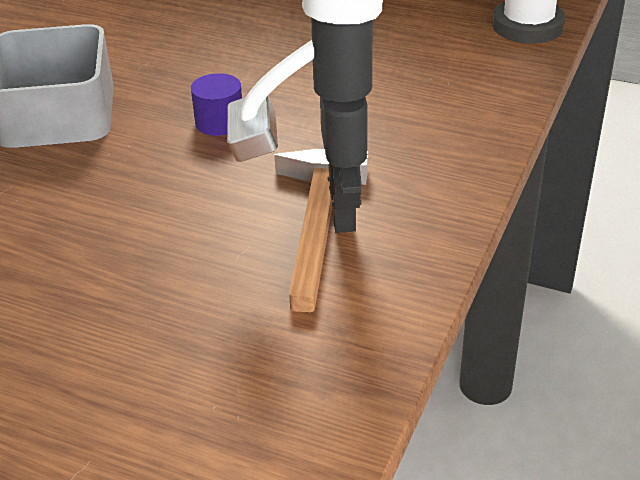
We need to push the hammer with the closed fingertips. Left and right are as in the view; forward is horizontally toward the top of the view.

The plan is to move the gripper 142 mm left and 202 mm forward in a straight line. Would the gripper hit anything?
Yes
